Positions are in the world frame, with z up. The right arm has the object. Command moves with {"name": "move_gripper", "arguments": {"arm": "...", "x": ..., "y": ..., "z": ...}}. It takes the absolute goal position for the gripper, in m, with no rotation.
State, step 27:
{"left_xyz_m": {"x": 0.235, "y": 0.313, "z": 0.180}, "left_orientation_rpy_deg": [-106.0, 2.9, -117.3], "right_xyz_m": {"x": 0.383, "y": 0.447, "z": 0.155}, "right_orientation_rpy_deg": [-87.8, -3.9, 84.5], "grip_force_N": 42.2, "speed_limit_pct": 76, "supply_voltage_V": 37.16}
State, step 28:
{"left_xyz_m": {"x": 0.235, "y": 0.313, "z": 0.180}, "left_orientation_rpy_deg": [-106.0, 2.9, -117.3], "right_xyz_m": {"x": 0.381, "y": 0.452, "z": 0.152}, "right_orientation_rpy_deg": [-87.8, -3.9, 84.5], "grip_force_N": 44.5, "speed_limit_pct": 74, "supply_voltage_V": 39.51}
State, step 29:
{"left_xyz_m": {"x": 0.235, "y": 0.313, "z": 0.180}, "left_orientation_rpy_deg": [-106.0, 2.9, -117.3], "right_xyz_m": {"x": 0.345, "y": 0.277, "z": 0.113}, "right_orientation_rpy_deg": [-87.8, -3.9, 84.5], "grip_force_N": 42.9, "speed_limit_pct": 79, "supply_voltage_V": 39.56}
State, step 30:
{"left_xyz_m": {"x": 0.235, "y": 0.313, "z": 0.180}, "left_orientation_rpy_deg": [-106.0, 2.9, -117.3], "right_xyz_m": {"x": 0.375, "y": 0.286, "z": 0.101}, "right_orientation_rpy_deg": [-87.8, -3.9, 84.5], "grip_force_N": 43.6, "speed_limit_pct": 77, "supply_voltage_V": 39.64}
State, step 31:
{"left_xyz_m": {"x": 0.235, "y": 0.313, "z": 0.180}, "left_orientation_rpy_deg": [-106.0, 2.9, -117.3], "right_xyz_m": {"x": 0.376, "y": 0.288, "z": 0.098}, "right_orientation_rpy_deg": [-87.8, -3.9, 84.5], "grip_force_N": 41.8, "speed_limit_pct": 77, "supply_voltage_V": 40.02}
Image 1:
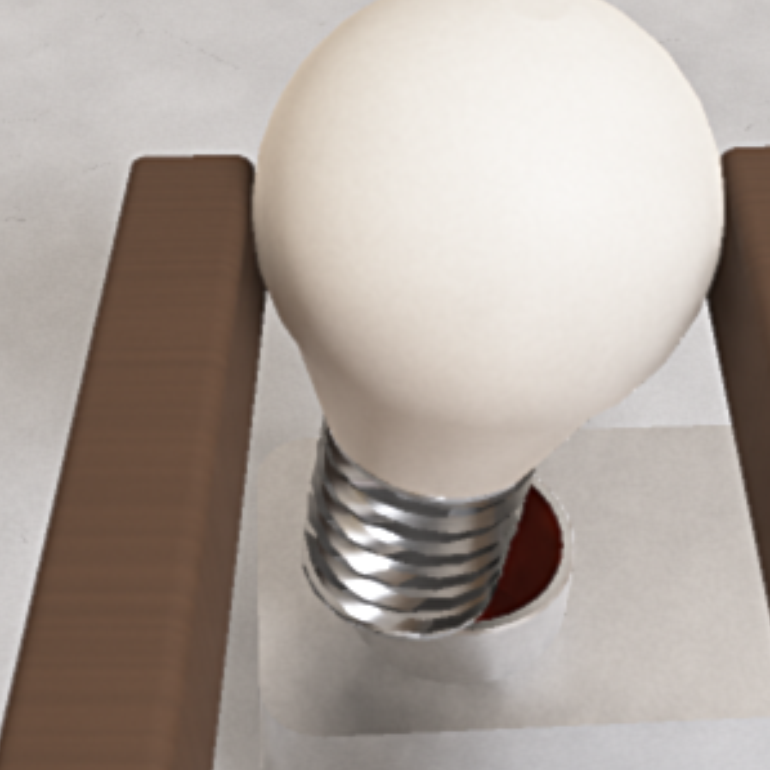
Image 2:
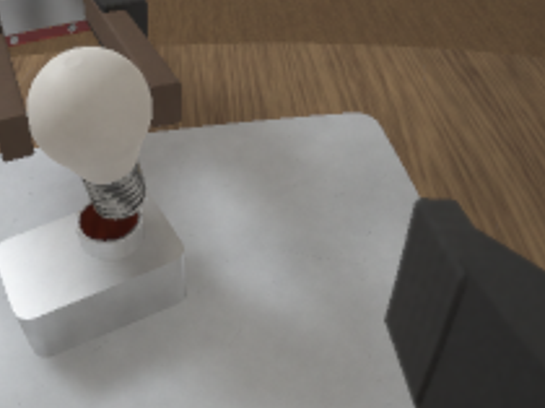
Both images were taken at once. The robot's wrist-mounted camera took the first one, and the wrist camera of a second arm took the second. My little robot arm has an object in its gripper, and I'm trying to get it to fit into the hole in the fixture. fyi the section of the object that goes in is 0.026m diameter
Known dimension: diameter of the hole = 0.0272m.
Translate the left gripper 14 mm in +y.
{"name": "move_gripper", "arguments": {"arm": "left", "x": 0.235, "y": 0.327, "z": 0.180}}
